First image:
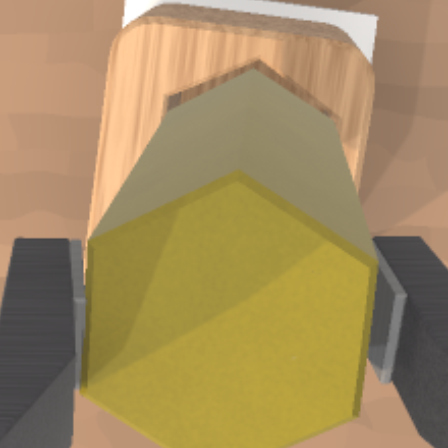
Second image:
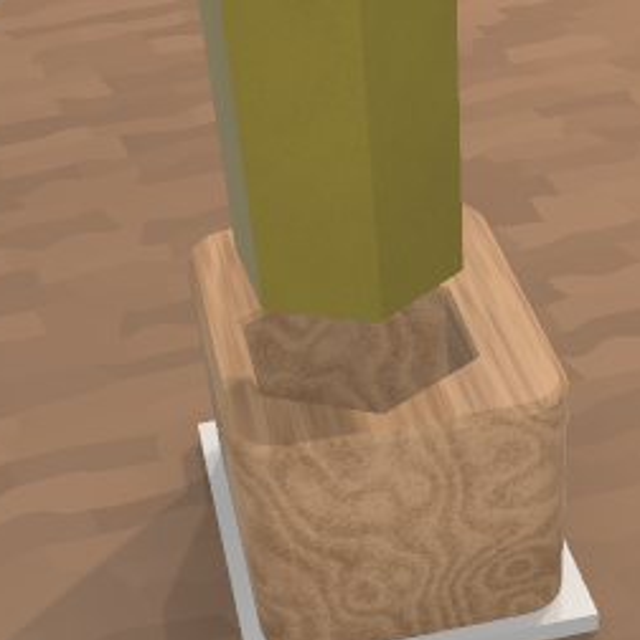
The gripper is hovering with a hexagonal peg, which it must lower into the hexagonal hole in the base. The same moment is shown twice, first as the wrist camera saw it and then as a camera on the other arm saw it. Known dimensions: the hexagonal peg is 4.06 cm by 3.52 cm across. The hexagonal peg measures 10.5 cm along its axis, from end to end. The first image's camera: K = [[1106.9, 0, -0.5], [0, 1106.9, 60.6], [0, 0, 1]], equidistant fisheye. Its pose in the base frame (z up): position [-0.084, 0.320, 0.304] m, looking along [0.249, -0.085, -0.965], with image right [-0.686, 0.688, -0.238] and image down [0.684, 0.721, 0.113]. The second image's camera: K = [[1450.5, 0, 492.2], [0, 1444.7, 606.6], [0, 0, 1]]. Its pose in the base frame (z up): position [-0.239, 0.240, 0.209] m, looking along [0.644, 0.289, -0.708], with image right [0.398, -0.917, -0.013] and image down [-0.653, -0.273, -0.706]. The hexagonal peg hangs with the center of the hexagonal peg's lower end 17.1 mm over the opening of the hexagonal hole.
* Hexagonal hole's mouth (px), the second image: (356, 338)
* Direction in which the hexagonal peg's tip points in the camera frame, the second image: [0.01, 0.70, 0.71]

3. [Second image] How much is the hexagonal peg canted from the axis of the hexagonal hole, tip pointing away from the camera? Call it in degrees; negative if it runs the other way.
0
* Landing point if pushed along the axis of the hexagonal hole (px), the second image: (356, 346)
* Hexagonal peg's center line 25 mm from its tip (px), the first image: (244, 188)
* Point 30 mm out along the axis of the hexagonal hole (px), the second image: (342, 190)
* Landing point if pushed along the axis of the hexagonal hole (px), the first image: (249, 147)
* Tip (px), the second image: (348, 264)
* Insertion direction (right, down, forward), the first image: [0.24, -0.11, 0.96]
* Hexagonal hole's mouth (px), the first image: (246, 157)
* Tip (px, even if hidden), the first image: (248, 162)
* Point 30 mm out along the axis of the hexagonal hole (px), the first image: (242, 187)

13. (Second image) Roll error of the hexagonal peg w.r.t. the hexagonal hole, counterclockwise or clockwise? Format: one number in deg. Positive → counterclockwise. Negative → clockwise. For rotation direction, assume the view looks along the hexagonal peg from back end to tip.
5

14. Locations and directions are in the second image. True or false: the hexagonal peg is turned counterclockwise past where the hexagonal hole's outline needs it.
True
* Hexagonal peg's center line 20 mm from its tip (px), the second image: (339, 158)

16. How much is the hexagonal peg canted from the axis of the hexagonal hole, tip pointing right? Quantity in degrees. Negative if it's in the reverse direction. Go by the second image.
0

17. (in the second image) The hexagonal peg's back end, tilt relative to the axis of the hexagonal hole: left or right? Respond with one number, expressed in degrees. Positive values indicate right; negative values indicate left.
0

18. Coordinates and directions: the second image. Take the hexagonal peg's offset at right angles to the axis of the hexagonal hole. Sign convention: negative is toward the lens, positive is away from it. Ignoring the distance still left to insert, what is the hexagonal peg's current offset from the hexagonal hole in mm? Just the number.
-2.5

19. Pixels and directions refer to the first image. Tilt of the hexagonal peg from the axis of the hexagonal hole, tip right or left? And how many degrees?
0 degrees

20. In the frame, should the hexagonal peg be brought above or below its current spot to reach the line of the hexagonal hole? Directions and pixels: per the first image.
Below

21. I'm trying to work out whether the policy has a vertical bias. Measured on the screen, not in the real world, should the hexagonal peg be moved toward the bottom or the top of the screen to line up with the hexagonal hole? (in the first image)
Bottom
